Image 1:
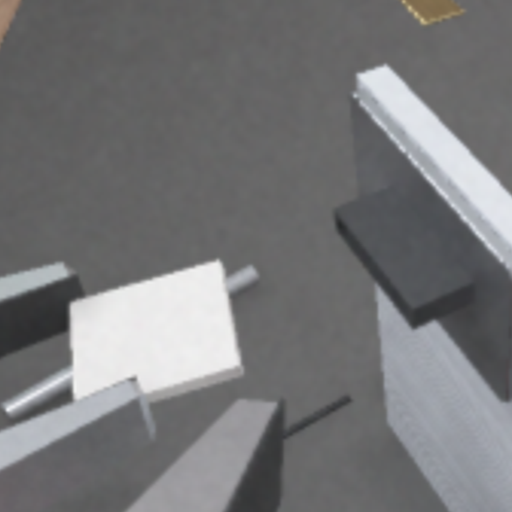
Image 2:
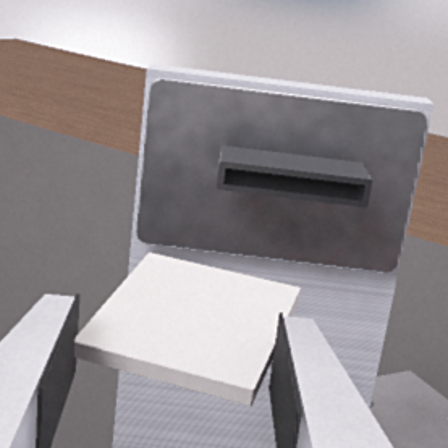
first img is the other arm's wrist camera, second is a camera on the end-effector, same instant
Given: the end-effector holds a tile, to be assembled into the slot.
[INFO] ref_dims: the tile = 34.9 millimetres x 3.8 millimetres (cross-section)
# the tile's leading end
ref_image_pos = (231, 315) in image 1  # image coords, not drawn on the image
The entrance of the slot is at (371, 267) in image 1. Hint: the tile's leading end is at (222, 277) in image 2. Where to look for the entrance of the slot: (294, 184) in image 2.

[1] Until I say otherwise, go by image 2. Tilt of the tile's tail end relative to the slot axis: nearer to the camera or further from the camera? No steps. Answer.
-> Further

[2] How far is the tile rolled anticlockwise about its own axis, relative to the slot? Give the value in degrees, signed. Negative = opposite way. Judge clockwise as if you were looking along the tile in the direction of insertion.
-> 1

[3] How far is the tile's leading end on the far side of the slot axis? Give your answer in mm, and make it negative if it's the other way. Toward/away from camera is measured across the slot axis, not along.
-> 10.5

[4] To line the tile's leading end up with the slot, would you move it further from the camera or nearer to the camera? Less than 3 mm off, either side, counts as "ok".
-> Nearer

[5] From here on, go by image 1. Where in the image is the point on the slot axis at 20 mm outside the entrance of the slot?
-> (293, 300)

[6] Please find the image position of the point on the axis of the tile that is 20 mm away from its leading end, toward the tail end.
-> (148, 339)

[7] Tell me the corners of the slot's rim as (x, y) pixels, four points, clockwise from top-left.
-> (336, 215), (409, 309), (410, 322), (337, 229)

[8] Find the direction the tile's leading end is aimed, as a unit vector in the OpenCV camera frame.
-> [0.95, -0.28, 0.11]

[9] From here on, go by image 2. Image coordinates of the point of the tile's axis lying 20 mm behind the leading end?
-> (192, 323)

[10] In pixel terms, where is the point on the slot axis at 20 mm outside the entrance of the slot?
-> (300, 210)

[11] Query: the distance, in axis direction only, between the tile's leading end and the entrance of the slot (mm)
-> 30.5 mm

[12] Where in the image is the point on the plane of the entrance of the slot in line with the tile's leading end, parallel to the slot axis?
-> (224, 229)

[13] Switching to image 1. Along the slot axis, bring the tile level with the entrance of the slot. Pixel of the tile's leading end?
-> (345, 268)
